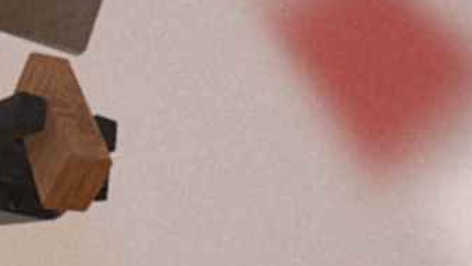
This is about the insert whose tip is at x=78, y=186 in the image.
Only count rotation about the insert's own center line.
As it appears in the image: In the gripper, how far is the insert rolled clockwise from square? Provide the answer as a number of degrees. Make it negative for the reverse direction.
-10
